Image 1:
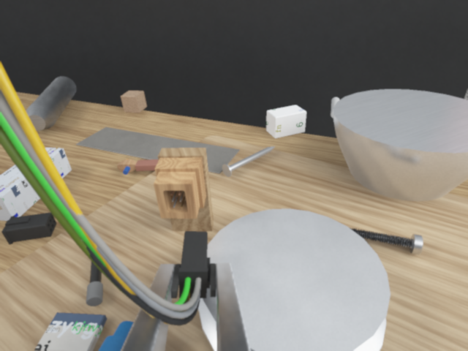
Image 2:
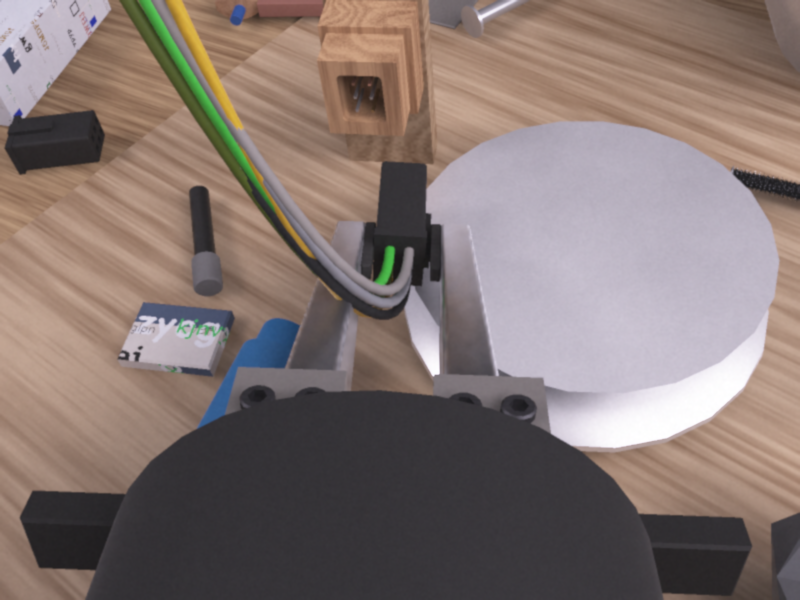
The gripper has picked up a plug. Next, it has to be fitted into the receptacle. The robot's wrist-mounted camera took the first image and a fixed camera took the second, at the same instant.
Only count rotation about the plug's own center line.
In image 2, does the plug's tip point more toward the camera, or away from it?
Away
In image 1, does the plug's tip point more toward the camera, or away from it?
Away
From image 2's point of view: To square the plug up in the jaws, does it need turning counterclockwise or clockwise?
Counterclockwise
